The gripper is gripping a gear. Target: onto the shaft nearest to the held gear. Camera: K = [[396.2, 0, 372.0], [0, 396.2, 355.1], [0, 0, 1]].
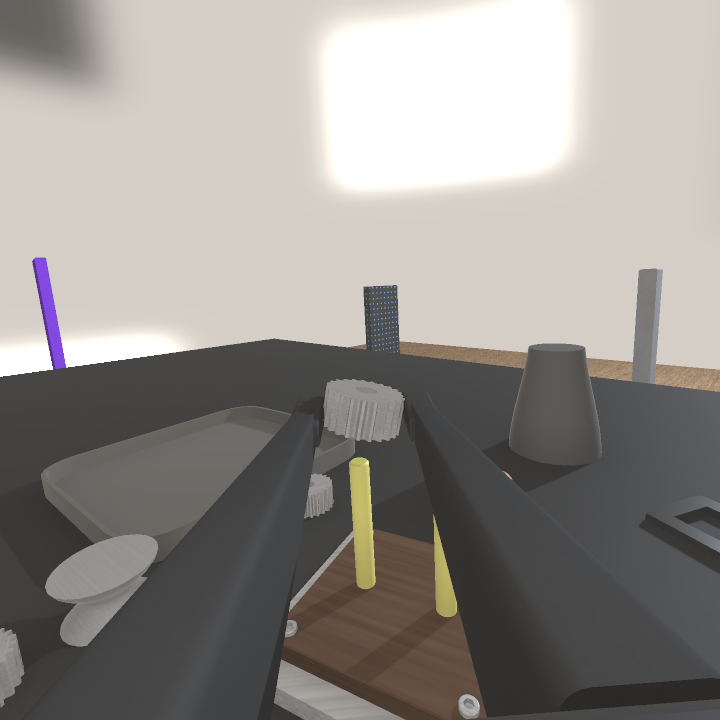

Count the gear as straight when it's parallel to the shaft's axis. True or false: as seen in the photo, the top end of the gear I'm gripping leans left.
False

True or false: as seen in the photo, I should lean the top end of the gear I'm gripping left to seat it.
True

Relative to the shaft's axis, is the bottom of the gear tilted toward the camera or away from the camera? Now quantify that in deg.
Away, 1°

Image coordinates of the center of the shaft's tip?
(358, 460)

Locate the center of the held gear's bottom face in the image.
(360, 425)

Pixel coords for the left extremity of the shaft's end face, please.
(350, 461)

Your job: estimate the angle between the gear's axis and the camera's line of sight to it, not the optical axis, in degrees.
70°

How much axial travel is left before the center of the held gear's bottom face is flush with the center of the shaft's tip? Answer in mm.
14.4 mm

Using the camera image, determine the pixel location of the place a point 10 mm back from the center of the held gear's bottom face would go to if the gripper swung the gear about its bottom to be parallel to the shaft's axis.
(358, 399)

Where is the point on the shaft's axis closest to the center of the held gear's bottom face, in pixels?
(356, 425)

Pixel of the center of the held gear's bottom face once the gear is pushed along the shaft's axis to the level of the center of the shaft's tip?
(362, 461)
